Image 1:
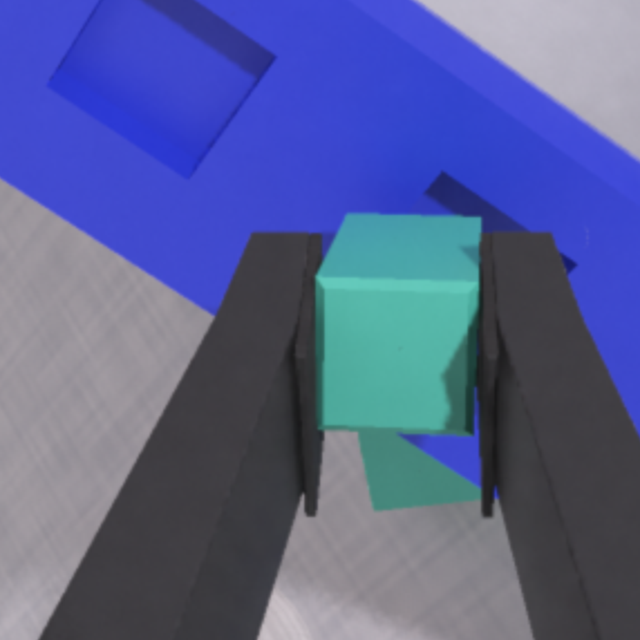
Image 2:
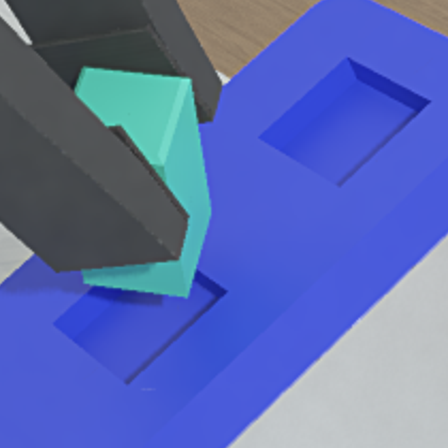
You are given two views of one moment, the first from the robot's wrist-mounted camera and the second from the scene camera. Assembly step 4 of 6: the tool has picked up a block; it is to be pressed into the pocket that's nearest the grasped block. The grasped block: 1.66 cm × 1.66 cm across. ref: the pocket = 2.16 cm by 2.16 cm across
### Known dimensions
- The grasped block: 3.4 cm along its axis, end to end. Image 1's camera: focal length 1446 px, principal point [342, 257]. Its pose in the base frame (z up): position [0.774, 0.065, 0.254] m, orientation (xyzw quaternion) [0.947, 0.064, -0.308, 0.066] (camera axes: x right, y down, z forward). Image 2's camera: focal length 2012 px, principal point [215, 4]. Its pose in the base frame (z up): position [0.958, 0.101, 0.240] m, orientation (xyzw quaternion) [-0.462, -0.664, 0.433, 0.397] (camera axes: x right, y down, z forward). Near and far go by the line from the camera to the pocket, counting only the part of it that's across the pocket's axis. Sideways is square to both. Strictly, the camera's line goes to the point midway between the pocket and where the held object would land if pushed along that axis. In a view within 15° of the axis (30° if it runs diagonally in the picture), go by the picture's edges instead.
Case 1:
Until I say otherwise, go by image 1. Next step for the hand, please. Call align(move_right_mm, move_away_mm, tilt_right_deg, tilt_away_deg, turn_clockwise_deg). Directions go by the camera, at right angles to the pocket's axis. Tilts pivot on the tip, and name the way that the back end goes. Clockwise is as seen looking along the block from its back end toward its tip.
align(5.8, 2.7, 0, 17, 36)
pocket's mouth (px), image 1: [460, 274]
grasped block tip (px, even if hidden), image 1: [413, 278]
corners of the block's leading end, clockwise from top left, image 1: [355, 219], [473, 222], [470, 336], [354, 332]
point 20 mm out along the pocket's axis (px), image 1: [448, 360]
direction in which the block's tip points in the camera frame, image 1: [0.10, -0.23, 0.97]
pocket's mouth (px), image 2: [138, 307]
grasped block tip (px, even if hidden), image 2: [149, 251]
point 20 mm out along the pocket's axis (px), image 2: [88, 226]
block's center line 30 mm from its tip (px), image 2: [125, 129]
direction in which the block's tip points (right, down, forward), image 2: [0.09, 0.68, 0.72]
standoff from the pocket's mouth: 7 mm
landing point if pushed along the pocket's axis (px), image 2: [166, 280]
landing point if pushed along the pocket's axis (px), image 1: [418, 250]
